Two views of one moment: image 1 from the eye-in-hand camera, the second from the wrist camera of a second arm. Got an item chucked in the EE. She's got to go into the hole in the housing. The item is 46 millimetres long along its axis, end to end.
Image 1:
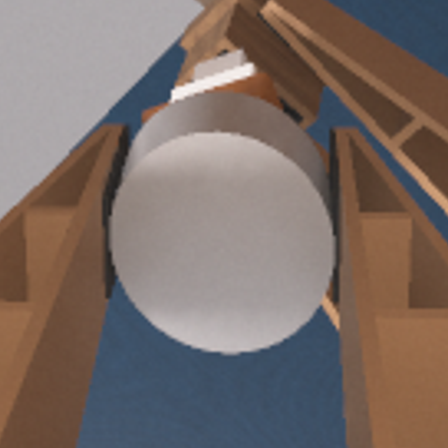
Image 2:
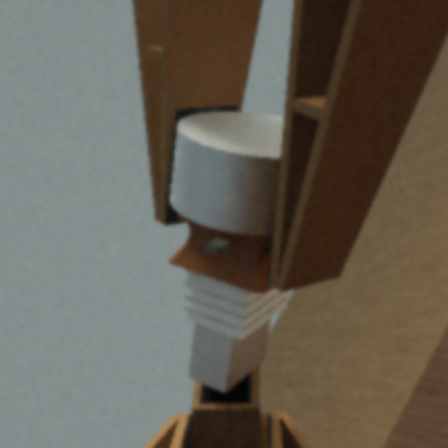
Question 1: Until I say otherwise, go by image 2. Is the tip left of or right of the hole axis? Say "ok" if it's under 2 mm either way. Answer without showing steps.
ok
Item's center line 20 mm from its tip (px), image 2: (240, 274)
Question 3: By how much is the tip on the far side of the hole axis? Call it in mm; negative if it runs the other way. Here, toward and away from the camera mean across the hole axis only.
2
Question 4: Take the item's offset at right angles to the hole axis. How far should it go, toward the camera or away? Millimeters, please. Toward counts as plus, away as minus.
+2 mm
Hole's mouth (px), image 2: (227, 380)
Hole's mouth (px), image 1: (245, 102)
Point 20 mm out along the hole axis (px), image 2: (223, 283)
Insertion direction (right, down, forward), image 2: [0.02, 0.92, 0.38]
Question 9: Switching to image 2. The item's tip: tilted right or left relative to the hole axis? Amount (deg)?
9° left
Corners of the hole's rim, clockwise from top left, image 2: (208, 360), (249, 359), (248, 402), (203, 402)
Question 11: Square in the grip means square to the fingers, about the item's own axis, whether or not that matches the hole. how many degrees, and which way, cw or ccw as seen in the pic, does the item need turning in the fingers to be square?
20° cw
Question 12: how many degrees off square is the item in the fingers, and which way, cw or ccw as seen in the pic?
20° ccw
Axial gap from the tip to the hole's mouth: 1 mm
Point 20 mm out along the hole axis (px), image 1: (225, 168)
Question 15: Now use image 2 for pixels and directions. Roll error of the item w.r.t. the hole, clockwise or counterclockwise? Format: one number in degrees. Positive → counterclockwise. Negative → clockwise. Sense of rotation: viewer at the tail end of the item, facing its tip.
-28
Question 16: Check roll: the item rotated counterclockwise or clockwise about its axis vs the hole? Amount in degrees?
28° clockwise
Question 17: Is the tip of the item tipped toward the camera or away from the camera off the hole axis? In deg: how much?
1° away
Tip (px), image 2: (227, 369)
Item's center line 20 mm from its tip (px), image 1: (231, 153)
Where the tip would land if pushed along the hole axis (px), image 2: (227, 375)
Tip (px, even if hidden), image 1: (236, 99)
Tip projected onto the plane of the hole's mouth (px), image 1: (237, 95)
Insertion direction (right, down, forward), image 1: [0.14, -0.34, 0.93]
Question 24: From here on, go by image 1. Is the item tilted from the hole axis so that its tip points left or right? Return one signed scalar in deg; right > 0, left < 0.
-5
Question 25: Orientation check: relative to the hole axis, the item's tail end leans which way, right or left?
Right
